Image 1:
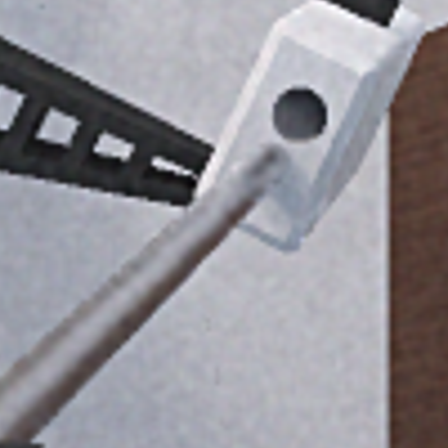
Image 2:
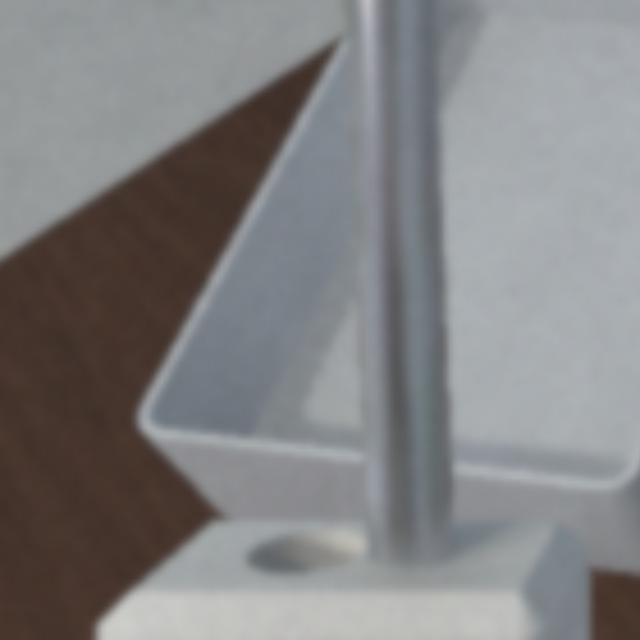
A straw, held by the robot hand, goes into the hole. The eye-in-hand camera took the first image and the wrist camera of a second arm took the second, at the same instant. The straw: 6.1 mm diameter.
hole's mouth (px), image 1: (299, 115)
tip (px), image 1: (269, 162)
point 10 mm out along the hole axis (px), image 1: (284, 129)
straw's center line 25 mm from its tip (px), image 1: (225, 204)
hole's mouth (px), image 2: (307, 551)
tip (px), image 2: (411, 549)
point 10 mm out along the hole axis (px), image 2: (301, 420)
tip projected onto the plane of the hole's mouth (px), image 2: (411, 556)
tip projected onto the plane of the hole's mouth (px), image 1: (270, 161)

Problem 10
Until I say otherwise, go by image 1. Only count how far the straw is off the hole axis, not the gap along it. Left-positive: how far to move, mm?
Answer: -4.4 mm

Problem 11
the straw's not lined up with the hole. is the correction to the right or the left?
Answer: to the right

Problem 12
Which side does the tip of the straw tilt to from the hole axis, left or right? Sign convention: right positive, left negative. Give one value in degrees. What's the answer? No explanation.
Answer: 0

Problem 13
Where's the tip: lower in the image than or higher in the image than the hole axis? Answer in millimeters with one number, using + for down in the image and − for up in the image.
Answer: 6.8

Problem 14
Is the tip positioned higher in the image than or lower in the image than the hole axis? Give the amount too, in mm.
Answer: 6.8 mm lower

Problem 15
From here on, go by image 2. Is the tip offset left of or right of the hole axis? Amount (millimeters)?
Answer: 7.2 mm right
